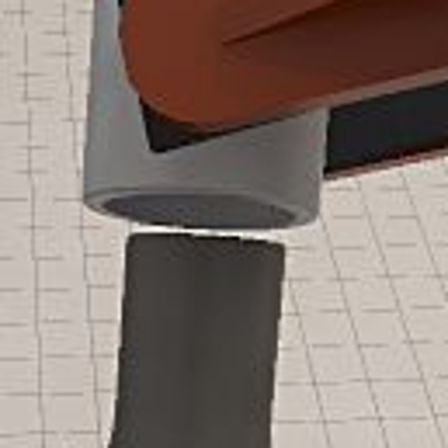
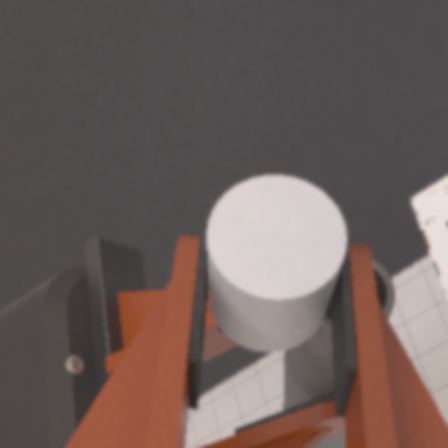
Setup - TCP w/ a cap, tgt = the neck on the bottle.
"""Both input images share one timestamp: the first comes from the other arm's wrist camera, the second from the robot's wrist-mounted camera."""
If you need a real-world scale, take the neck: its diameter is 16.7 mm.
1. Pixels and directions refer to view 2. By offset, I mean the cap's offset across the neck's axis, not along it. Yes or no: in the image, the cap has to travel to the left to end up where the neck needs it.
No

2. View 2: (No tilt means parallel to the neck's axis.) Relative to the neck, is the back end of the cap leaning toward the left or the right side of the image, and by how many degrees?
Toward the right side, 3.9 degrees

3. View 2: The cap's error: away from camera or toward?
Toward the camera.

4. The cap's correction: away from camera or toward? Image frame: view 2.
Away from the camera.
